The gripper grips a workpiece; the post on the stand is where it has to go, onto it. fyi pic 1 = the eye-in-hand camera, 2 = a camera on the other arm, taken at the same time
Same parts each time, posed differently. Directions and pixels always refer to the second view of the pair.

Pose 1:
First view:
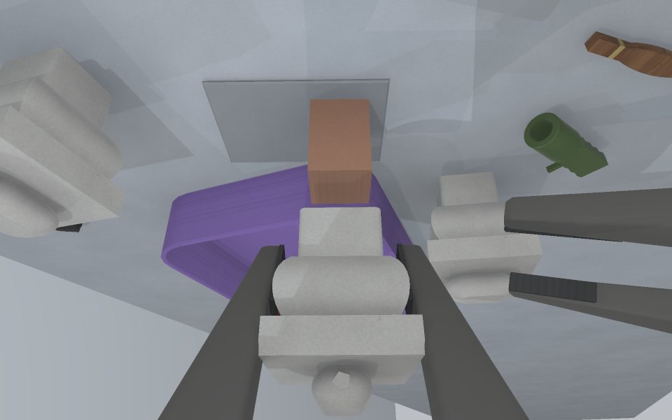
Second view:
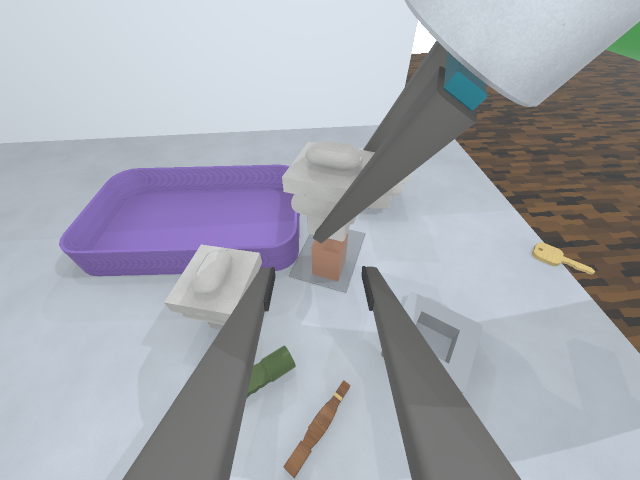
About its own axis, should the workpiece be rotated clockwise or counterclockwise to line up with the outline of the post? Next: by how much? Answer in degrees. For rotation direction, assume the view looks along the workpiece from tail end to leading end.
0 deg
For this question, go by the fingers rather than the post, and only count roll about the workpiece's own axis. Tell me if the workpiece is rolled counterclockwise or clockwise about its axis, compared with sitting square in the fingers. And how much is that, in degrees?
0 deg
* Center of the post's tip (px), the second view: [330, 240]

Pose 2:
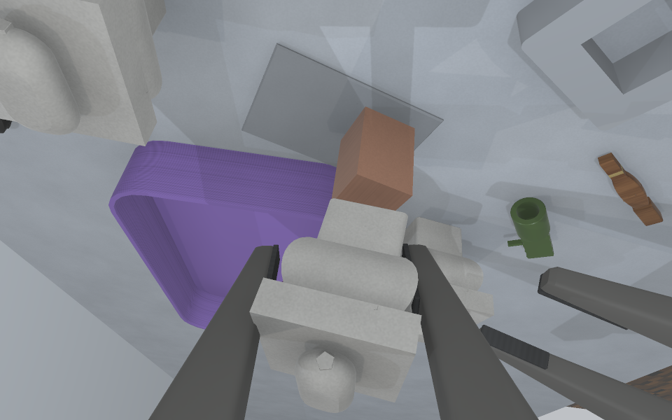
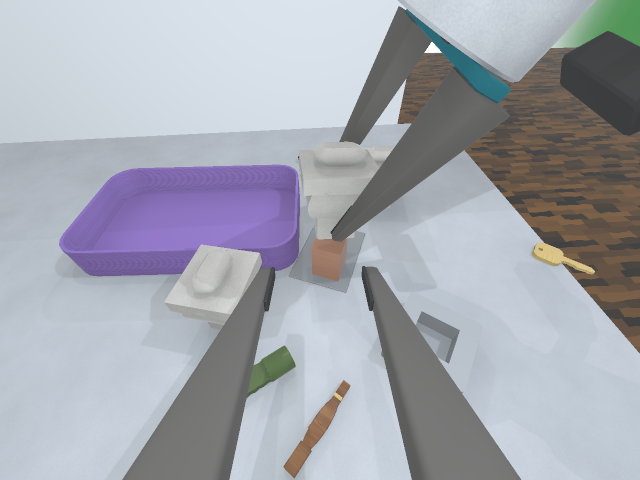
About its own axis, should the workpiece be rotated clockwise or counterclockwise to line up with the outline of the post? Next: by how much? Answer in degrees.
25 deg clockwise
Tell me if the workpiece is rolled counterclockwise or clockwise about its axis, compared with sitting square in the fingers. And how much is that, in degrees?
1 deg clockwise
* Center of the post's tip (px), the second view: [330, 240]

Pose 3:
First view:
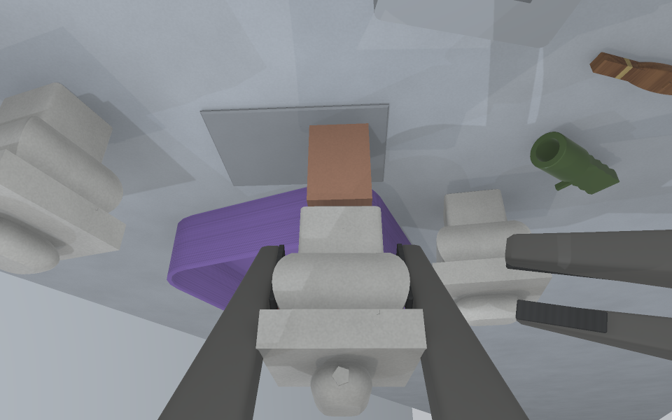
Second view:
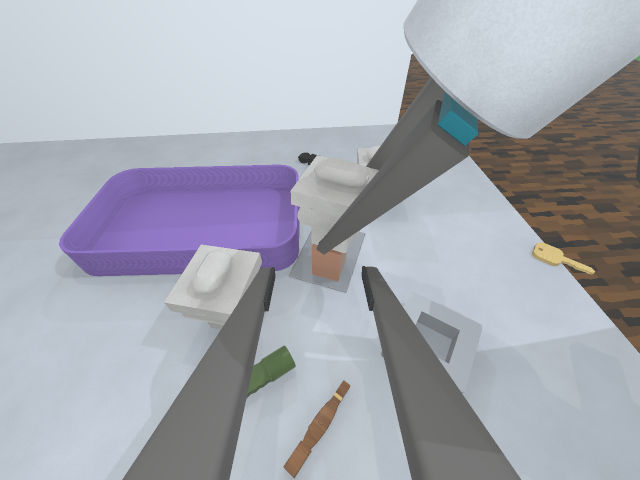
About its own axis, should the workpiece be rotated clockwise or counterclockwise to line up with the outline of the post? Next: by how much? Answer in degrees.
2 deg counterclockwise
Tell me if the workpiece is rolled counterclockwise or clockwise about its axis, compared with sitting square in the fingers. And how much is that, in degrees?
0 deg
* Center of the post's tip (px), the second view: [330, 240]

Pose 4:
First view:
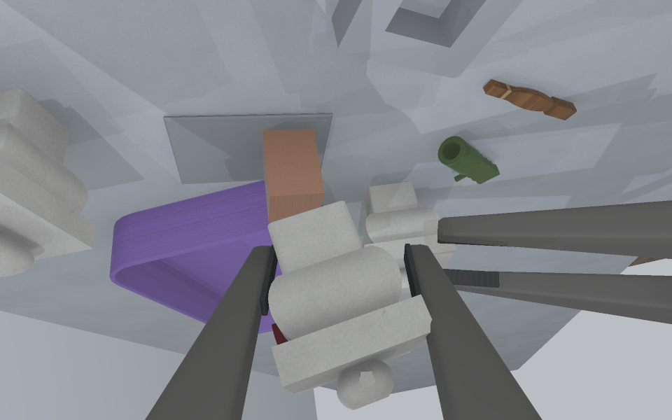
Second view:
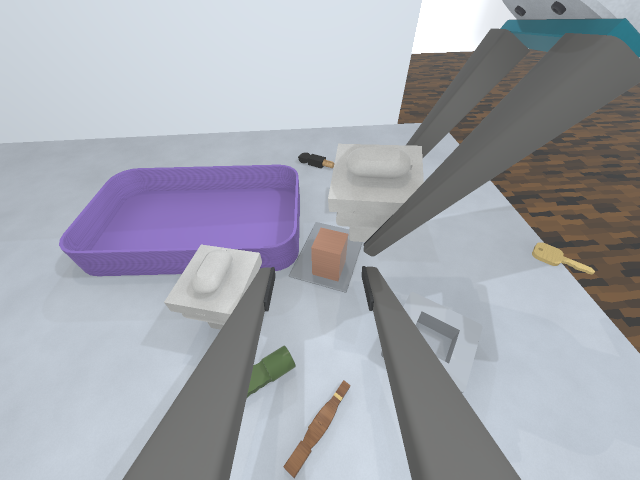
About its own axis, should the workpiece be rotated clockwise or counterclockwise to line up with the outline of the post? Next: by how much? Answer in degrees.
9 deg clockwise
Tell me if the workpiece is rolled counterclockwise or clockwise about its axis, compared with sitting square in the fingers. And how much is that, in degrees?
1 deg clockwise
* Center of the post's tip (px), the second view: [330, 240]

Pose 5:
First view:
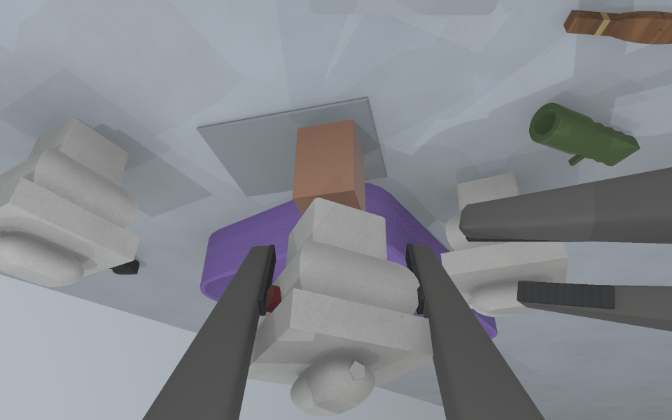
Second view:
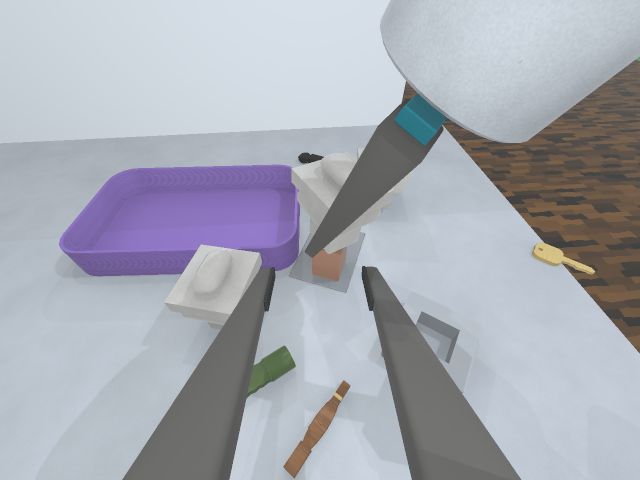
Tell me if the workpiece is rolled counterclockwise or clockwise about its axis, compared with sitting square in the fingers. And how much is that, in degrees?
26 deg clockwise
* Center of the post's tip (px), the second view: [330, 240]

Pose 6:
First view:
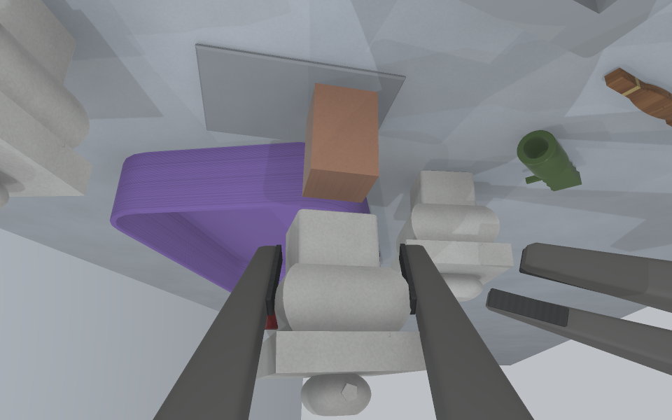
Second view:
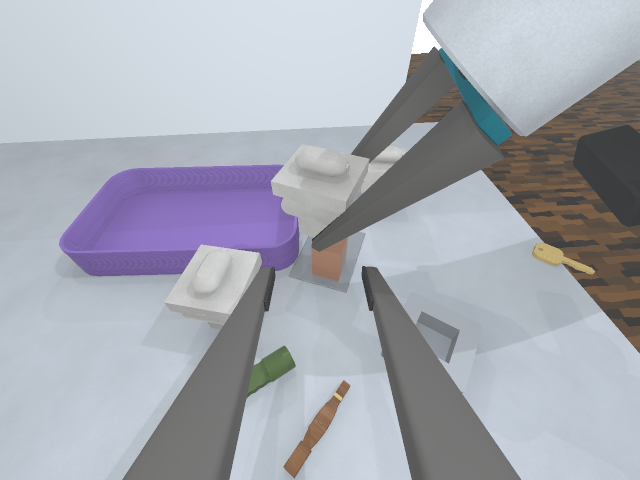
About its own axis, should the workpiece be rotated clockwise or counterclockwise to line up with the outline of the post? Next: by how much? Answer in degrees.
5 deg counterclockwise
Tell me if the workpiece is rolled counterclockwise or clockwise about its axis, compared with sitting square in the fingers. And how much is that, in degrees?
17 deg clockwise
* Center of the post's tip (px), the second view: [330, 240]
